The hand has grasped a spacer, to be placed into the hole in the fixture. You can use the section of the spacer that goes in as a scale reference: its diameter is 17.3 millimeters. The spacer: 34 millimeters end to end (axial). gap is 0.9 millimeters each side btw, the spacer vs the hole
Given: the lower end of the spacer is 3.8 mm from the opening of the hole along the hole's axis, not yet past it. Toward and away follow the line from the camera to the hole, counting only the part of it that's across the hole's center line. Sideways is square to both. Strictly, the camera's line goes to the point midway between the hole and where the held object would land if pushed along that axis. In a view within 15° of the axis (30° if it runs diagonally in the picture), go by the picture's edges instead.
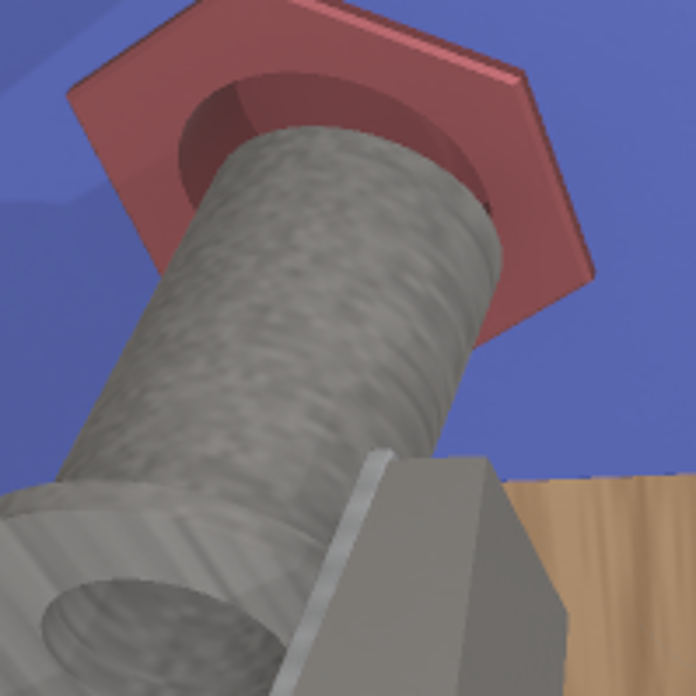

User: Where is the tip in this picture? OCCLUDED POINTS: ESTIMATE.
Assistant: (359, 232)
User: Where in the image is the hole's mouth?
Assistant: (337, 195)
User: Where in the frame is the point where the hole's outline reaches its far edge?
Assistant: (290, 289)
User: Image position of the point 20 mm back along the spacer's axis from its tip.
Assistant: (255, 463)
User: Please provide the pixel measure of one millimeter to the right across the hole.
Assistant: 17.1
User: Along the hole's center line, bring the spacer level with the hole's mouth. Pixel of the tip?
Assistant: (377, 197)
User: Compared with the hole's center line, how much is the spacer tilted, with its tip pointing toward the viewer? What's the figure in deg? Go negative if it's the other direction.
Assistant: 3
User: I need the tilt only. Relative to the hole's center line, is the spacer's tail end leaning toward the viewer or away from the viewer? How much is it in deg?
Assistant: 3° away
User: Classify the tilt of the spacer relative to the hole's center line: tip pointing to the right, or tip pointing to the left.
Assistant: left
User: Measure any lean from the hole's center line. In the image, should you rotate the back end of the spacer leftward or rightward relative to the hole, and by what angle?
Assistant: Leftward, 2°
